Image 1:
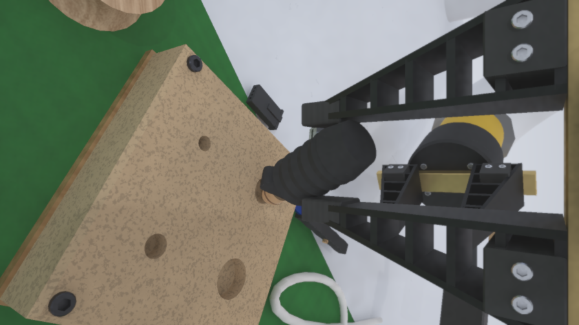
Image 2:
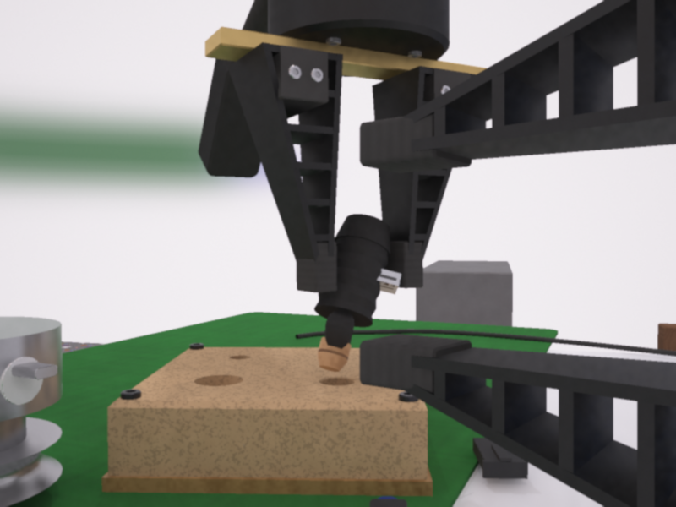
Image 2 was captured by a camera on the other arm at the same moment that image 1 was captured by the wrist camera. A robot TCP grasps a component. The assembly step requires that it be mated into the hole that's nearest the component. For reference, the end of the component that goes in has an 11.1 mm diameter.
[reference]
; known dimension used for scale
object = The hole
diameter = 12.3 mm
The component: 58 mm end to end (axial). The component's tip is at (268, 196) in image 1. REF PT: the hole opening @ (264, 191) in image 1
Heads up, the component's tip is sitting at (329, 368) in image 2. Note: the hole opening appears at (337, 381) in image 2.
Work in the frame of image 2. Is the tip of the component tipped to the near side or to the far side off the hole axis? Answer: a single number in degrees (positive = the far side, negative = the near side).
-23.2
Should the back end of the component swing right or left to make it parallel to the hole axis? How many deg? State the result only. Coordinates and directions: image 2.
14.7° left
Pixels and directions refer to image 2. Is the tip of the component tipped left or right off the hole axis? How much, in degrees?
14.7° left
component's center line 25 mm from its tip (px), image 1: (301, 176)
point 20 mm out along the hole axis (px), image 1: (298, 193)
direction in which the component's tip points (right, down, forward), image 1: [-0.60, 0.40, 0.69]
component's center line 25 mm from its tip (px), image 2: (346, 303)
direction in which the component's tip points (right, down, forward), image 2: [-0.25, 0.90, -0.35]
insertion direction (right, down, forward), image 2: [0.00, 1.00, 0.04]
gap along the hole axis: 0.43 cm
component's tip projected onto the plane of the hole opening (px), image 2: (329, 380)
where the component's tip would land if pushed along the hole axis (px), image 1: (261, 195)
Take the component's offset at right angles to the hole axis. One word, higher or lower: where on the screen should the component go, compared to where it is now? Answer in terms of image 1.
higher
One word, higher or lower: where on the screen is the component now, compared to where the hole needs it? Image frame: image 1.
lower
